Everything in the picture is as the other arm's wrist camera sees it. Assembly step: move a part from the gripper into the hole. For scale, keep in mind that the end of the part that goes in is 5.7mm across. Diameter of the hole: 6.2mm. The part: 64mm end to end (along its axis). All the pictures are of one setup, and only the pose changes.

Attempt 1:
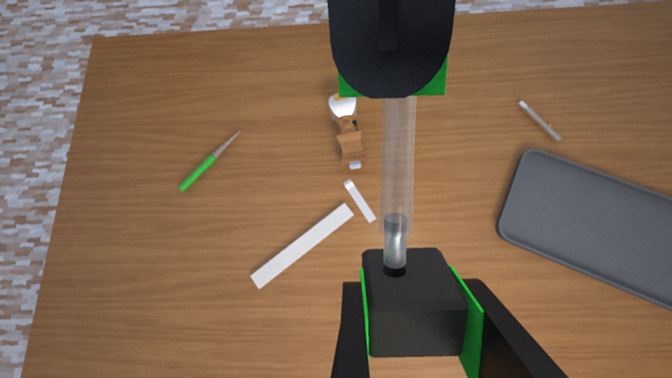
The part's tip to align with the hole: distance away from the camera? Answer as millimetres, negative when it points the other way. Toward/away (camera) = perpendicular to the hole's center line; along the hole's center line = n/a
0.0
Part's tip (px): (394, 262)
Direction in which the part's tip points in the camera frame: [0.04, 0.93, 0.37]

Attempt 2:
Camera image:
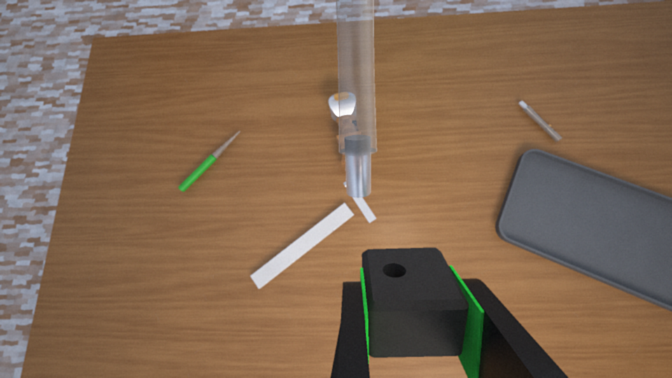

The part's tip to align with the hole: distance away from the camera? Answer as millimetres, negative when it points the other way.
2.5
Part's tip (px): (358, 193)
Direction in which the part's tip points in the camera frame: [0.04, 0.93, 0.37]

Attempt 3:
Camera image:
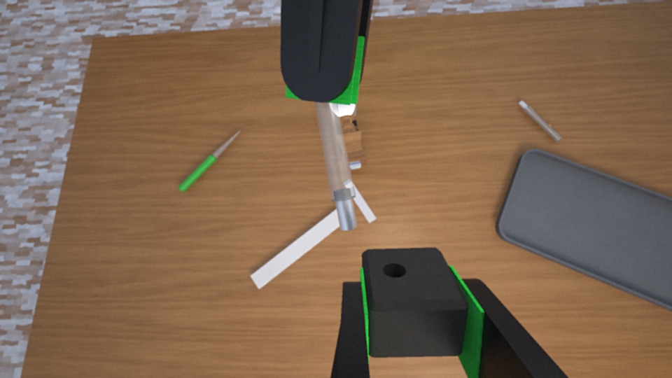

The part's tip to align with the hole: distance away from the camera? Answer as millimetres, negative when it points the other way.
-21.2
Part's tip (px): (348, 228)
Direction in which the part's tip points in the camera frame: [0.18, 0.98, 0.11]

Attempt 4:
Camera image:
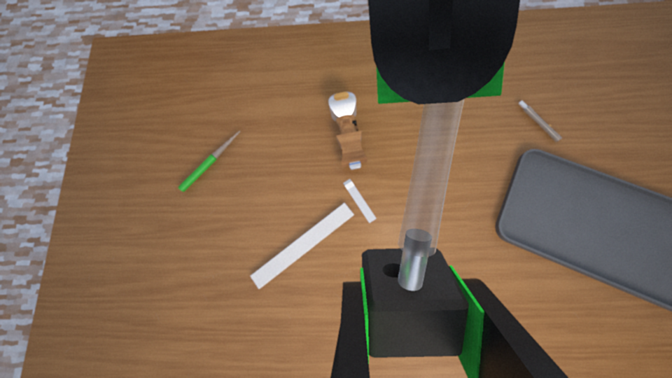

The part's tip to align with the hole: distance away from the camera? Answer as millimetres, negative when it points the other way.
7.5
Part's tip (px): (409, 283)
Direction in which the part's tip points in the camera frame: [-0.07, 0.93, 0.36]

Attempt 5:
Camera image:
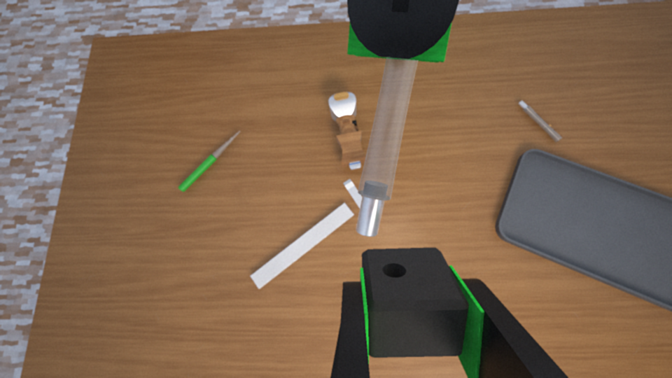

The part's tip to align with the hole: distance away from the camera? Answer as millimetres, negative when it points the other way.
-1.0
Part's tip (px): (366, 232)
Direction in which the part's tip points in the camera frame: [-0.17, 0.96, 0.23]

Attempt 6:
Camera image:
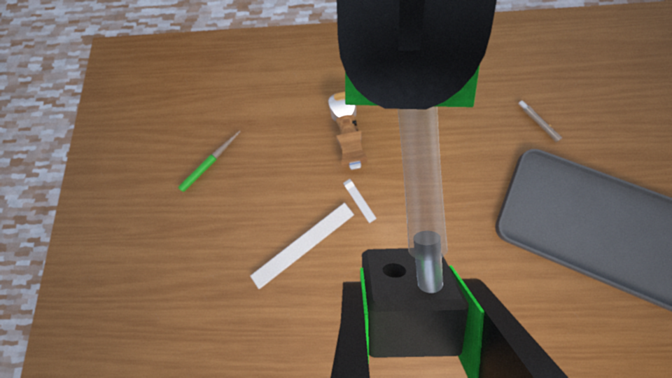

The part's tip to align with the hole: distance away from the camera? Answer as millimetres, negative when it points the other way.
7.0
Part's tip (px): (430, 284)
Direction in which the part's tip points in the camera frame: [0.17, 0.91, 0.38]

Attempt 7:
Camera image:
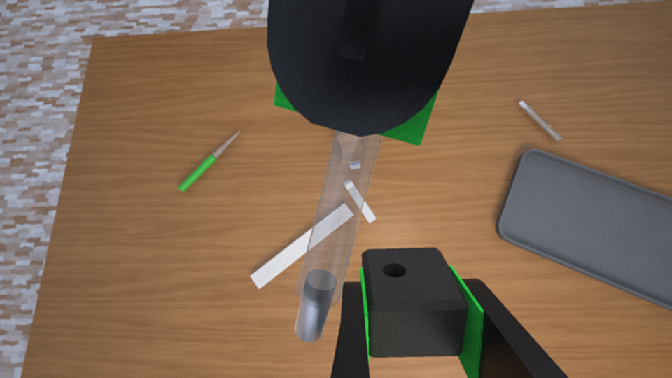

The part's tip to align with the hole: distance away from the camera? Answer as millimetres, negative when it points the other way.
21.5
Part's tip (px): (308, 330)
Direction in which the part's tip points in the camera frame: [-0.22, 0.90, 0.38]

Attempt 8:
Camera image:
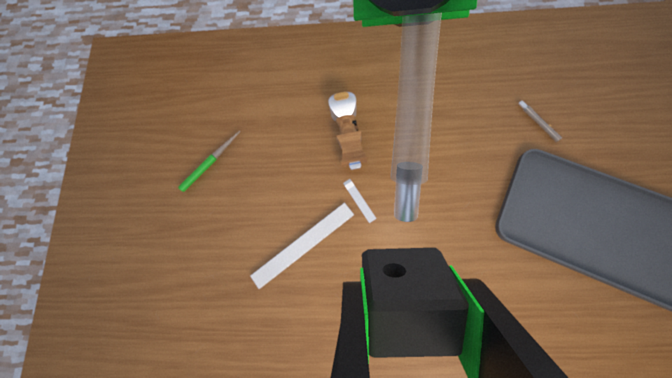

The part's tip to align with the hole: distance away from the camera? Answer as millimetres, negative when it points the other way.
0.1
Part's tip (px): (405, 216)
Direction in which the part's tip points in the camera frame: [0.01, 0.92, 0.40]
